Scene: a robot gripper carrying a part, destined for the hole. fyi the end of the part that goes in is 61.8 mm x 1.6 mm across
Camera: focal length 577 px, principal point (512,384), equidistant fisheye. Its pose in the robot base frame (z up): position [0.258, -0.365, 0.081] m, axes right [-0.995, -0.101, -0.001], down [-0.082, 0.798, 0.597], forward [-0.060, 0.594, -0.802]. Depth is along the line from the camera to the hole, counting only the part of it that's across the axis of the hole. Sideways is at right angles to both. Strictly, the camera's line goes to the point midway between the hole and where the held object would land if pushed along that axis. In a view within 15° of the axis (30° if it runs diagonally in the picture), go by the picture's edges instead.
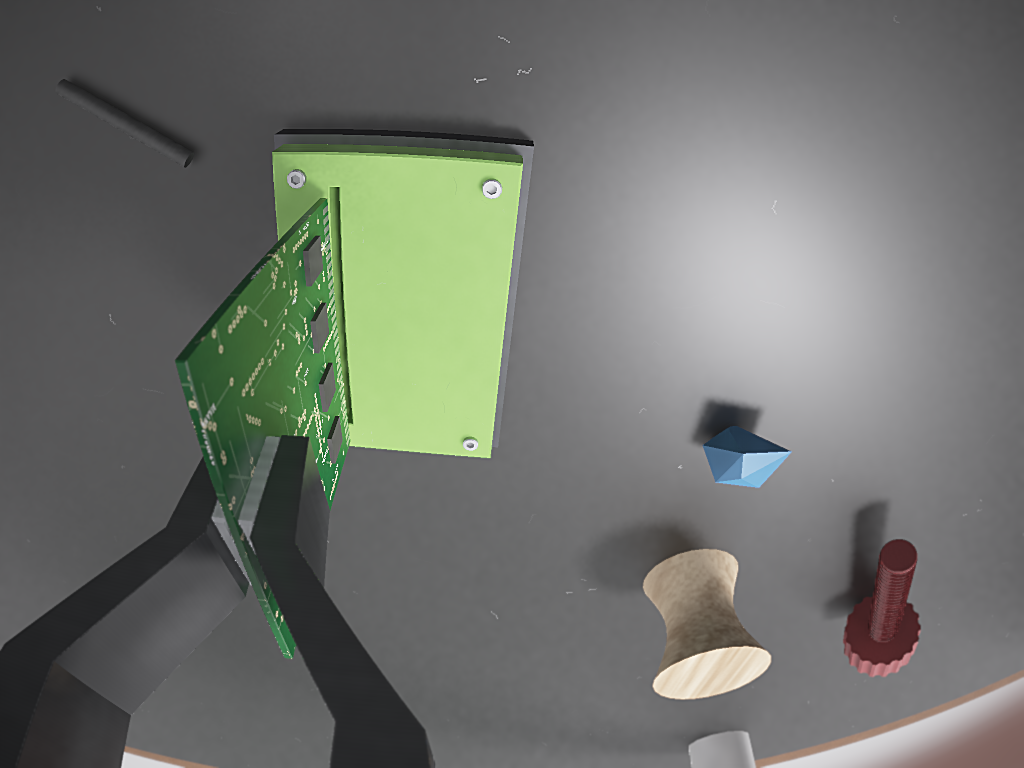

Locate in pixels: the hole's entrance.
(340,319)

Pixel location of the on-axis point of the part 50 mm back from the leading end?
(265,489)

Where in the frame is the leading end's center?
(334,332)

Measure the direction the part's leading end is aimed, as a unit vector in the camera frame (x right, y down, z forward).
[-0.03, -0.56, 0.83]

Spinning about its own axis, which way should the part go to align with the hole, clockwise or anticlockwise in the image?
It should go clockwise.

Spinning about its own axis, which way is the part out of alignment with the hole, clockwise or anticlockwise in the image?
It's out anticlockwise.

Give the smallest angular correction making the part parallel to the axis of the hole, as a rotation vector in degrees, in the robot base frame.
[-3, 1, 0]

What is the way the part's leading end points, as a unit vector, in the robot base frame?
[0.02, 0.05, -1.00]

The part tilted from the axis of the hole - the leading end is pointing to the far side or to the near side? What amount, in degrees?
far side, 3 degrees

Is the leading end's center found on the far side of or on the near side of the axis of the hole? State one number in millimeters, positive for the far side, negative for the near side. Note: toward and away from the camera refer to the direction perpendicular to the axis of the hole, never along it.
1.5

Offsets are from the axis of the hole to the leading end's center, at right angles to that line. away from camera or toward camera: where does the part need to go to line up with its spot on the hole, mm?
toward camera, 1.5 mm

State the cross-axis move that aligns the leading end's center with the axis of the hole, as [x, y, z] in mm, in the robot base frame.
[-0.5, -1.4, 0.0]

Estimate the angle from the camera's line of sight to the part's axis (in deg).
32 degrees

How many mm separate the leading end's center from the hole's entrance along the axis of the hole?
3.3 mm

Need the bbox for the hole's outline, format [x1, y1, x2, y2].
[329, 189, 352, 422]

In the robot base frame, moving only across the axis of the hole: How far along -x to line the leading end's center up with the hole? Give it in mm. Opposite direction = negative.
0.5

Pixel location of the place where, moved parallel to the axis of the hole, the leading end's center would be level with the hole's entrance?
(338,324)

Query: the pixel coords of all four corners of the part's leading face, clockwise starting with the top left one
(320,202), (328,202), (350,437), (344,436)

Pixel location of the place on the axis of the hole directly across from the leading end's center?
(336,327)

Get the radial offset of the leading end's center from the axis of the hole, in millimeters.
1.5 mm
